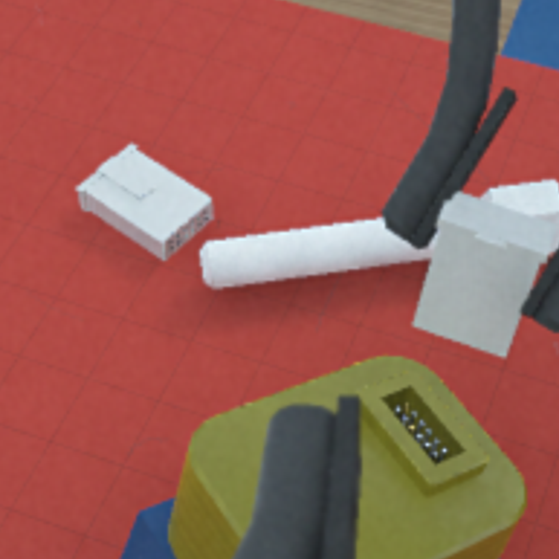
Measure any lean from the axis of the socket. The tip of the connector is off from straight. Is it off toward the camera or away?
away
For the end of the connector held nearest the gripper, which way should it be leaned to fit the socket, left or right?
right
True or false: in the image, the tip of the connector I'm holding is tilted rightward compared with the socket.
True
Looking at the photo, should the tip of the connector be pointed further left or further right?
It should be pointed further left.
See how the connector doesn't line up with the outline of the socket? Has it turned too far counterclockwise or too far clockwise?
counterclockwise
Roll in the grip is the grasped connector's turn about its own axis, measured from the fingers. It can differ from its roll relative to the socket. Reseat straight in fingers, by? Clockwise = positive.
+11°
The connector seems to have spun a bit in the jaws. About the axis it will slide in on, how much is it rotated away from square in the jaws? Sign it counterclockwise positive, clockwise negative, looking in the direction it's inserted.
11°
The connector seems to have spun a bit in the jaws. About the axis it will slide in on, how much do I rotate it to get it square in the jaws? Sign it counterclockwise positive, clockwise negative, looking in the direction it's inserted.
-11°
